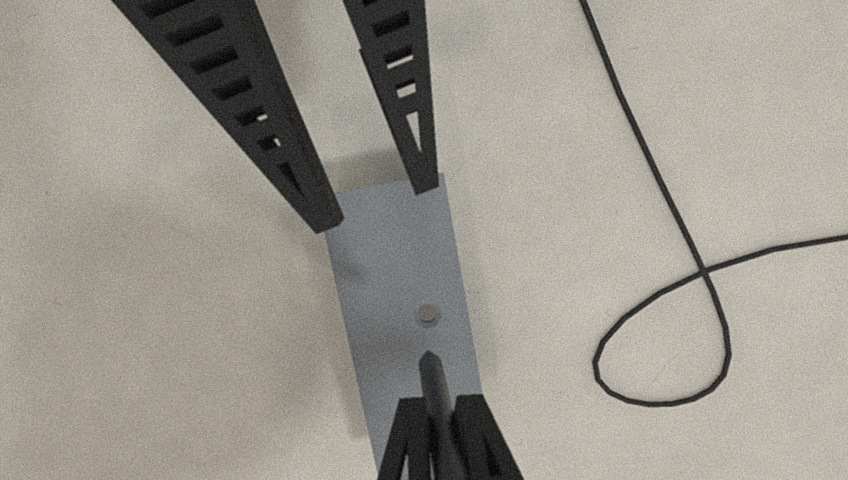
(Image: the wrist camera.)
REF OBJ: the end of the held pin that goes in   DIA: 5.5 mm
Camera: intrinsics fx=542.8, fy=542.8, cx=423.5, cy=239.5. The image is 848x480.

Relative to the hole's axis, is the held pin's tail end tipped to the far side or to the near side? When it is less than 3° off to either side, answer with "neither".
neither
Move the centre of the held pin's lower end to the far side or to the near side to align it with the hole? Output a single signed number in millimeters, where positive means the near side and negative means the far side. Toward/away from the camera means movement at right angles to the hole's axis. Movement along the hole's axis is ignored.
-1.7
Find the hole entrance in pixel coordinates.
(427,315)
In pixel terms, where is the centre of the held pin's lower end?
(427,351)
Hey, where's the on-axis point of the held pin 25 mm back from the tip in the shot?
(436,397)
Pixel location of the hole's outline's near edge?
(425,305)
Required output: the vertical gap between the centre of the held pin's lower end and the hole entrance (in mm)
33.1
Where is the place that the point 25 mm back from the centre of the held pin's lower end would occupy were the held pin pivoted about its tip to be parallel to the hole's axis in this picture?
(436,397)
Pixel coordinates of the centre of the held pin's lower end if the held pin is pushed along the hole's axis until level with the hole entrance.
(420,311)
